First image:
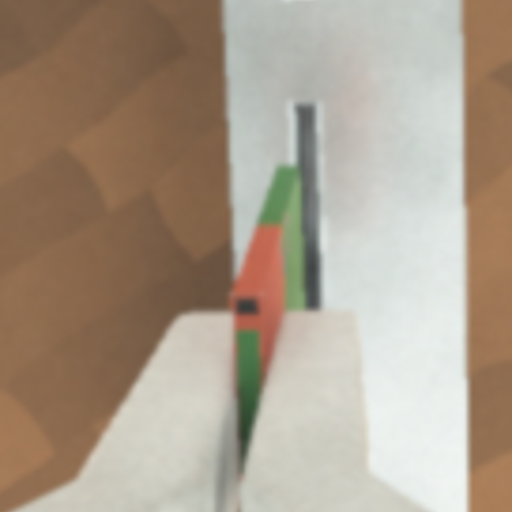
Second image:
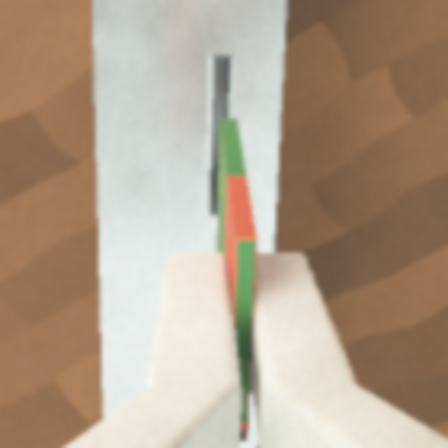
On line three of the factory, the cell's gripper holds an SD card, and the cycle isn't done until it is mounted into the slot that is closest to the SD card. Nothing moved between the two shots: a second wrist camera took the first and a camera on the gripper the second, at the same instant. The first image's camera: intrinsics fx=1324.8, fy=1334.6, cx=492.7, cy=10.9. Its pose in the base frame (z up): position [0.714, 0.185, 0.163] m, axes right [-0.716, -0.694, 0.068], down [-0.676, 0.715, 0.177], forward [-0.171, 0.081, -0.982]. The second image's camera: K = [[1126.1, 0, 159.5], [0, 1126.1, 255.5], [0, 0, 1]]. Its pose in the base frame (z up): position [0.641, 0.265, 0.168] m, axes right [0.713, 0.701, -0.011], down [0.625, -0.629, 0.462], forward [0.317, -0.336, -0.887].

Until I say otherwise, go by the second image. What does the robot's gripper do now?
It's lined up and straight, so guide it straight in.
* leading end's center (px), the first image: (292, 284)
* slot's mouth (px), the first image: (308, 210)
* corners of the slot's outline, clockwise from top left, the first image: (293, 105), (315, 104), (322, 312), (300, 313)
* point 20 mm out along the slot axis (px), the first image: (294, 276)
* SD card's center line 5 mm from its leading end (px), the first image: (288, 304)
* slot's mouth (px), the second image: (219, 141)
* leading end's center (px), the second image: (225, 208)
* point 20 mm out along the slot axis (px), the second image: (225, 200)
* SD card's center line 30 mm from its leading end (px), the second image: (241, 334)
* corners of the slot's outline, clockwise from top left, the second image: (213, 58), (230, 58), (226, 218), (209, 218)
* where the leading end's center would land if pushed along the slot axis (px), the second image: (219, 142)
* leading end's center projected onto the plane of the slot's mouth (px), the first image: (308, 209)
